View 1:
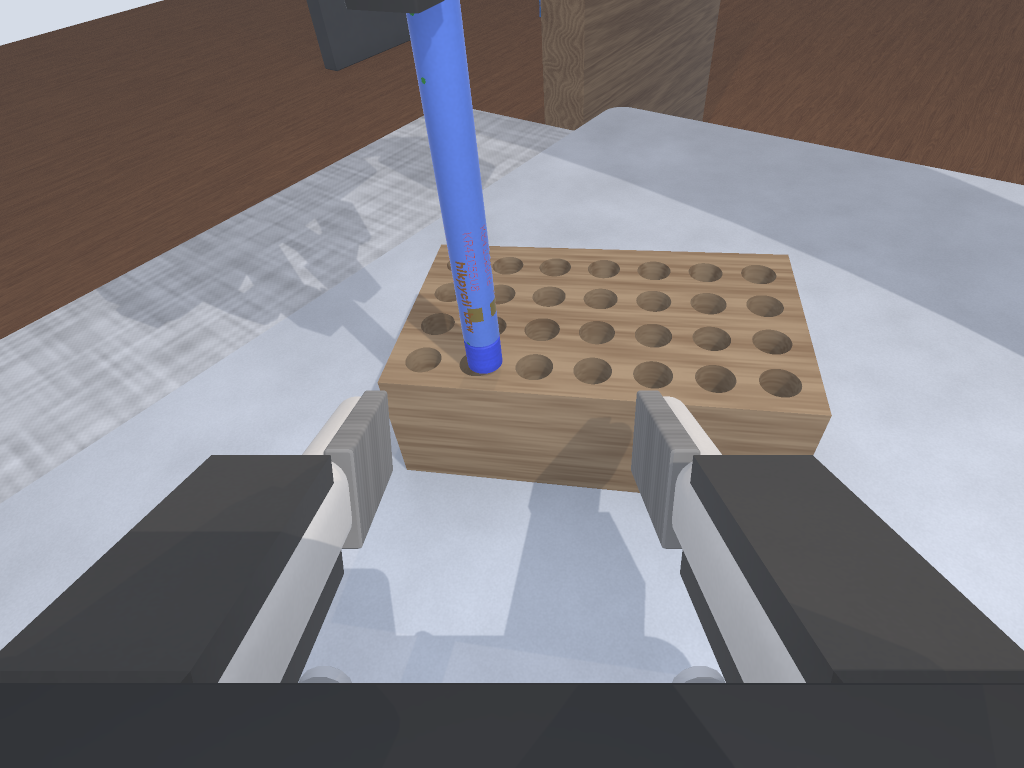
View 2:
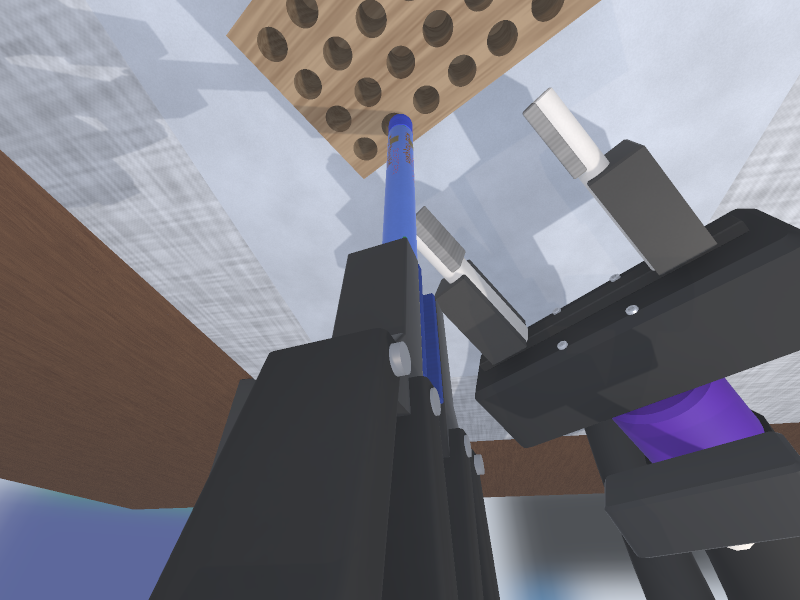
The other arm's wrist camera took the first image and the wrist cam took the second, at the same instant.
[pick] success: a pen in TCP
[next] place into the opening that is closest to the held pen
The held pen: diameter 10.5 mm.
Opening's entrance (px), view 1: [477, 363]
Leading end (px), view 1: [485, 363]
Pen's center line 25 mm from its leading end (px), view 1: [475, 297]
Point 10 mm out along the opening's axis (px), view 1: [473, 338]
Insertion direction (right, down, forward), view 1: [0.08, 0.70, 0.71]
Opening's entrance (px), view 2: [394, 125]
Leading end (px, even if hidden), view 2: [400, 125]
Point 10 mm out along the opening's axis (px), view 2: [393, 136]
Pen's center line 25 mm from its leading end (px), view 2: [400, 153]
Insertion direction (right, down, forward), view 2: [0.01, -0.77, 0.64]
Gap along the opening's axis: 1.0 mm
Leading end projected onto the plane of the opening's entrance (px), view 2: [400, 124]
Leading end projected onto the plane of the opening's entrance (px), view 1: [485, 366]

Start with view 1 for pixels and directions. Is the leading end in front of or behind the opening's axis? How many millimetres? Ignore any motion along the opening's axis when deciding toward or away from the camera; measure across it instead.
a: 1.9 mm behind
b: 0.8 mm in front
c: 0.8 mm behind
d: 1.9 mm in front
d

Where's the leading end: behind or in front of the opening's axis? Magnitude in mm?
In front, 1.9 mm

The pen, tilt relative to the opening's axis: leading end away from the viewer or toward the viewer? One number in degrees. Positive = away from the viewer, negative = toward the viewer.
0
